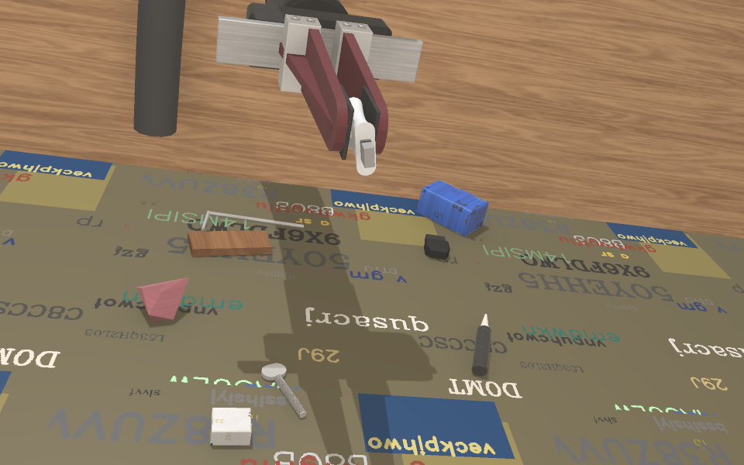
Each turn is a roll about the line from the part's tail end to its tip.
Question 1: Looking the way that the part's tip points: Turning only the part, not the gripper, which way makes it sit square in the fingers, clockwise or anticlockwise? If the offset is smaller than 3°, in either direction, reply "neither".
Anticlockwise
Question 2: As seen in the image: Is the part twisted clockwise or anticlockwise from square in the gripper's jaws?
Anticlockwise
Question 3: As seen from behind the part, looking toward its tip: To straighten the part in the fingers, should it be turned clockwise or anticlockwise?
Anticlockwise
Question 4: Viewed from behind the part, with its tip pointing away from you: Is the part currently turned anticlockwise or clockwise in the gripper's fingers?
Clockwise
